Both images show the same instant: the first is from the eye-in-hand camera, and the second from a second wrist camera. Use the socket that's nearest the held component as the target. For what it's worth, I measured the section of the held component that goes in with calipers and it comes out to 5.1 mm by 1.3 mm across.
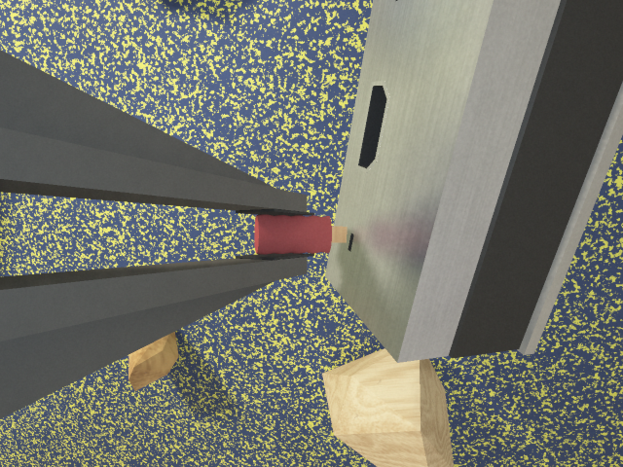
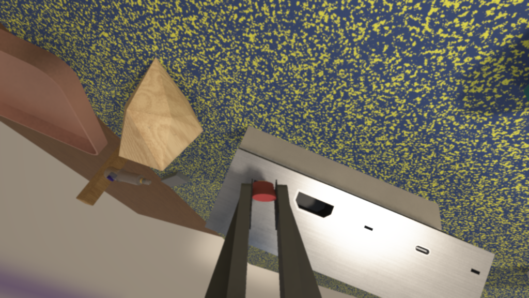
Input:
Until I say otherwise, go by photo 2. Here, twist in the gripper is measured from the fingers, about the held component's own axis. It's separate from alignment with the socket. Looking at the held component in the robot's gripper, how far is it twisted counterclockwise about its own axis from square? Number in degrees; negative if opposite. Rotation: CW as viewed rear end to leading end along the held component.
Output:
-1
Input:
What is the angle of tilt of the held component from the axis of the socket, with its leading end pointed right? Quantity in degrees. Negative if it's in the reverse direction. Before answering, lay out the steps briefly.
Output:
Leading end at [262, 181]
20 mm back along its center line: [263, 191]
If it were straight, that would be at [264, 187]
The difference has a component of 1.0 px left
At about 2.06 px/mm, that's 1.0 / 2.06 = 0.5 mm
Its rear end leans asin(0.5 / 20) = 1° that way, so its leading end points right
=> 1
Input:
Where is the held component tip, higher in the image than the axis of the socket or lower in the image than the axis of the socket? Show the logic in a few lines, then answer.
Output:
Leading end at [262, 181], socket at [258, 183]
Gap along the axis ≈ 1.3 mm
Pushed straight in, it lands at [262, 181]
Its miss has a component of 1.9 px toward the top of the picture
Scale that way ≈ 1.76 px/mm
Offset = 1.9 / 1.76 = 1.1 mm
=> higher
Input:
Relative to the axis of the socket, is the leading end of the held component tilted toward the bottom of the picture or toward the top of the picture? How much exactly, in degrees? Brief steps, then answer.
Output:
Leading end at [262, 181]
20 mm back along its center line: [263, 191]
If it were straight, that would be at [264, 187]
The difference has a component of 4.8 px toward the bottom of the picture
At about 2.08 px/mm, that's 4.8 / 2.08 = 2.3 mm
Its rear end leans asin(2.3 / 20) = 7° that way, so its leading end points toward the top of the picture
=> up, 7 deg
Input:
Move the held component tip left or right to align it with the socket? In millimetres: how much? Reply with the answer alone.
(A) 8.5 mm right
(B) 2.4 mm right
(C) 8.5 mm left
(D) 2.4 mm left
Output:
D
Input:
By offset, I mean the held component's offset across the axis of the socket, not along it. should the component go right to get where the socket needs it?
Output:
no
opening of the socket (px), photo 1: [350, 242]
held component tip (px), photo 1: [345, 234]
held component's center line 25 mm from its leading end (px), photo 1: [271, 234]
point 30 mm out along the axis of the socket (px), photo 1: [256, 241]
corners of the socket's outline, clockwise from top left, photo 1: [351, 232], [354, 234], [350, 252], [347, 249]
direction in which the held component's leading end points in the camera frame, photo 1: [0.88, 0.00, 0.48]
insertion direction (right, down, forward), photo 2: [-0.05, 0.04, 1.00]
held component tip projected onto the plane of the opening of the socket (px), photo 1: [349, 234]
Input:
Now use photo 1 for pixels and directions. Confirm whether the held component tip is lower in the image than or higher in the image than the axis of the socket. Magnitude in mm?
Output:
higher, 2.4 mm
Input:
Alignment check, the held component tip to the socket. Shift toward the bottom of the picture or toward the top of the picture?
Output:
down
